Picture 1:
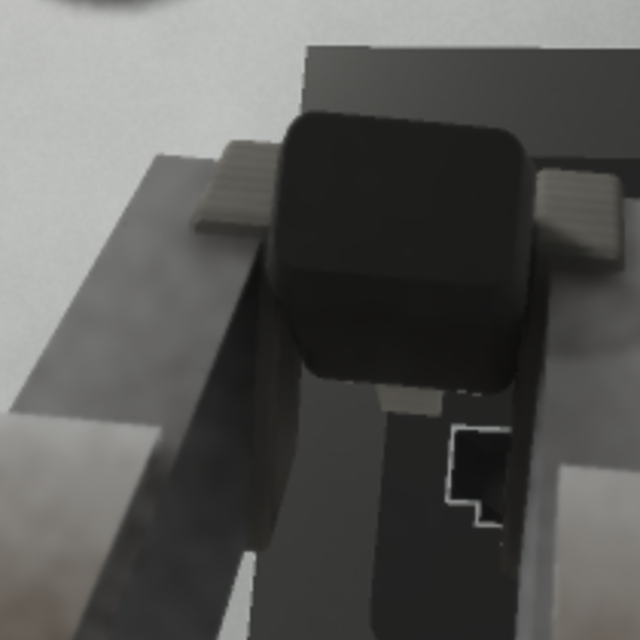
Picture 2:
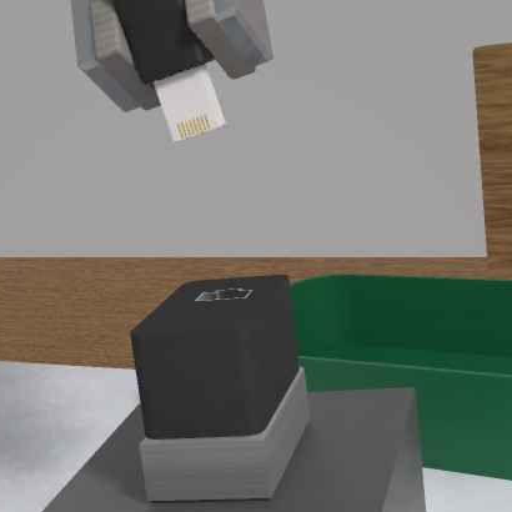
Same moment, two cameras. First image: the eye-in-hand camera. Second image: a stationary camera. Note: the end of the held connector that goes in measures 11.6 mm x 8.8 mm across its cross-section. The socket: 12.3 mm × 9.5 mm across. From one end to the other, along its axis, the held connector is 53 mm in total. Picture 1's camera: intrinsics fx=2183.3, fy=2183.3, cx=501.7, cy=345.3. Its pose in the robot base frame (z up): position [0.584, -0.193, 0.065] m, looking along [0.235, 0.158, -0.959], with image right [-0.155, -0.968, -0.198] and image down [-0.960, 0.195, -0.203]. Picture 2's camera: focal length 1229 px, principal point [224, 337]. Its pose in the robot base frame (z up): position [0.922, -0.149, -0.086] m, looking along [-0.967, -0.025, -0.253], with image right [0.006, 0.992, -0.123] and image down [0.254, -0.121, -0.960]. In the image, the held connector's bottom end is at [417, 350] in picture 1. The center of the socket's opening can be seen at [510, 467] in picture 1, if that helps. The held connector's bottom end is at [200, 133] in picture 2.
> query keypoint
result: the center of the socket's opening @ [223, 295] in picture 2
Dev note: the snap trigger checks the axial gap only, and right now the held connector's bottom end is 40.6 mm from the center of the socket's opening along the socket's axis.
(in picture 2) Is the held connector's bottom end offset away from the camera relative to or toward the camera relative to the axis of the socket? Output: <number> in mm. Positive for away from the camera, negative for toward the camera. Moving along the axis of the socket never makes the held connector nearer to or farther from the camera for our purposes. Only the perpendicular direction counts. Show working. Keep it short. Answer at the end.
Picture 2: leading end at [200, 133], socket at [223, 295]
Picture 1: leading end at [417, 350], socket at [510, 467]
Let g be the gap along the axis, d the offset away from picture 2's camera, and s the offset to the right in picture 2
s ≈ -0.7 mm
In picture 2 it looks 38.7 mm out along the axis: 0.98 g + 0.22 d = 38.7
In picture 1 it looks 12.3 mm out along the axis: 0.24 g - 0.73 d + 0.64 s = 12.3
Solving: g = 40.4 mm, d = -4.2 mm
Final answer: -4.2

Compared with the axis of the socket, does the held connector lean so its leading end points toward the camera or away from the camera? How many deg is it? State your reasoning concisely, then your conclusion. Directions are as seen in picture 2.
If it were straight, the held connector would be seen about 85° from end-on
It's seen about 89° from end-on
Its rear end leans 89 - 85 = 4° away from the camera, so its leading end points toward the camera
Final answer: Toward, 4°

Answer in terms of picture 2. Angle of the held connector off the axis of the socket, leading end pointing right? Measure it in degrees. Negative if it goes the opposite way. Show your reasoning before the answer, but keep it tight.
Leading end at [200, 133]
30 mm back along its center line: [157, 10]
If it were straight, that would be at [183, 3]
The difference has a component of 26.6 px left
At about 4.32 px/mm, that's 26.6 / 4.32 = 6.2 mm
Its rear end leans asin(6.2 / 30) = 12° that way, so its leading end points right
Final answer: 12
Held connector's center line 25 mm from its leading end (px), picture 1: [410, 290]
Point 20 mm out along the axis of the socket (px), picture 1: [469, 435]
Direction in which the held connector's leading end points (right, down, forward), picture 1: [-0.02, 0.18, 0.98]
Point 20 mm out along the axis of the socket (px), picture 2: [213, 216]
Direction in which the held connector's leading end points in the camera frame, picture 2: [0.33, 0.93, 0.18]
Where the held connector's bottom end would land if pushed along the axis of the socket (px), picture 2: [221, 299]
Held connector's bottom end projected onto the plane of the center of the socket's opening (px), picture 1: [510, 429]
